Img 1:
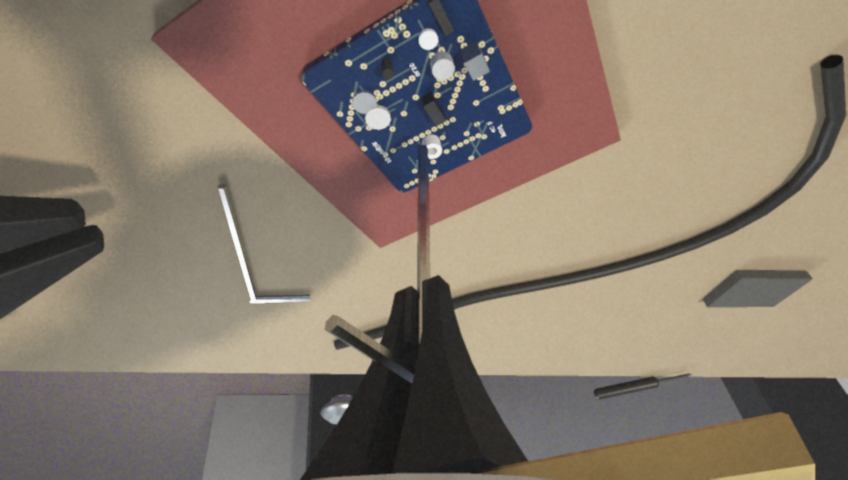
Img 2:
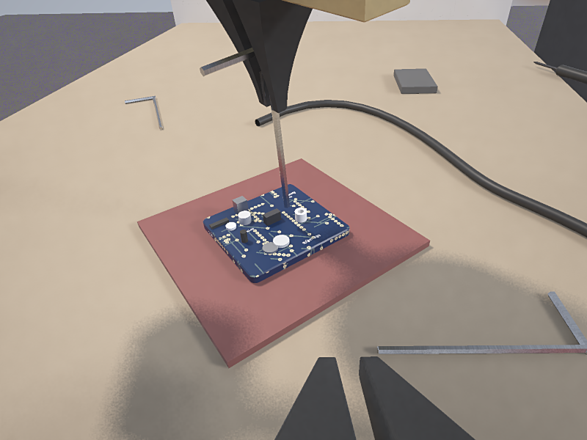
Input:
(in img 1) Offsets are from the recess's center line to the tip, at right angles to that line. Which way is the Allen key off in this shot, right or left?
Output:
It's off to the left.
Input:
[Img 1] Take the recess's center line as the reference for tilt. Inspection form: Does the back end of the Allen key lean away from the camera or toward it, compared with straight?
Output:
The back end leans 4° toward the camera.
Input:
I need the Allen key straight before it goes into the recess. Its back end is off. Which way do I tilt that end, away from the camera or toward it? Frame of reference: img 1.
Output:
Away from the camera.
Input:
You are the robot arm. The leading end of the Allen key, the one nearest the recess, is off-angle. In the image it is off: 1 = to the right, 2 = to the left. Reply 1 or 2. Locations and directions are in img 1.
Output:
1
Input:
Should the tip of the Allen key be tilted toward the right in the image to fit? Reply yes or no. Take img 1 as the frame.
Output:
no
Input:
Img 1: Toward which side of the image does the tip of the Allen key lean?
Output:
Right
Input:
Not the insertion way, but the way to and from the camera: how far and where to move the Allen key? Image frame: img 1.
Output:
7.4 mm farther from the camera
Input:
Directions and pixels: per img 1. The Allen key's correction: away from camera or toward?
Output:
Away from the camera.
